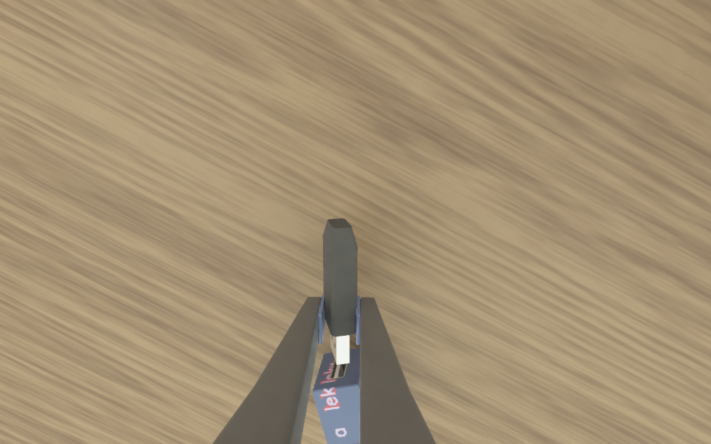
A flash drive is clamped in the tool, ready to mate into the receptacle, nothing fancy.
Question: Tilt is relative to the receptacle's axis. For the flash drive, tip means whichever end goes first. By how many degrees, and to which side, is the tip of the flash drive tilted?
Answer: 13.2° to the left
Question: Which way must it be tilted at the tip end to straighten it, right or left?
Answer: right
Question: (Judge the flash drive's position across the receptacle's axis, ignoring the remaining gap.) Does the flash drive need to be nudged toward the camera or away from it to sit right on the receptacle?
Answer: Away from it
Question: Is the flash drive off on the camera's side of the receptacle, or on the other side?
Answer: the camera's side
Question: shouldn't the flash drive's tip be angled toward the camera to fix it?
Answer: yes
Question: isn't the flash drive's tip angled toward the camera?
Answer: no
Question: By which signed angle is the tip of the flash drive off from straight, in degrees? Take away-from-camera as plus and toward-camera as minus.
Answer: +3.6°
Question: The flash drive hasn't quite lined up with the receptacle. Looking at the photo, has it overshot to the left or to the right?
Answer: It has overshot to the right.
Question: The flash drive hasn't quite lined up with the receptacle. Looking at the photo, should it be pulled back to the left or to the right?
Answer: It should be pulled back to the left.
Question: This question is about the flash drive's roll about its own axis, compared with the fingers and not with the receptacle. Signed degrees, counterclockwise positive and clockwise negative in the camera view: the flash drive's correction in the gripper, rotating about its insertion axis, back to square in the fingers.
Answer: -13.9°
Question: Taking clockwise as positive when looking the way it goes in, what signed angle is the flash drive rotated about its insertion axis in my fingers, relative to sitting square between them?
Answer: -13.9°
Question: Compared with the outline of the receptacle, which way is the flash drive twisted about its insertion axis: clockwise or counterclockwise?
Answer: It's twisted counterclockwise.
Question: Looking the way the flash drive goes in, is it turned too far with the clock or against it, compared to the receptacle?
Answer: Against it
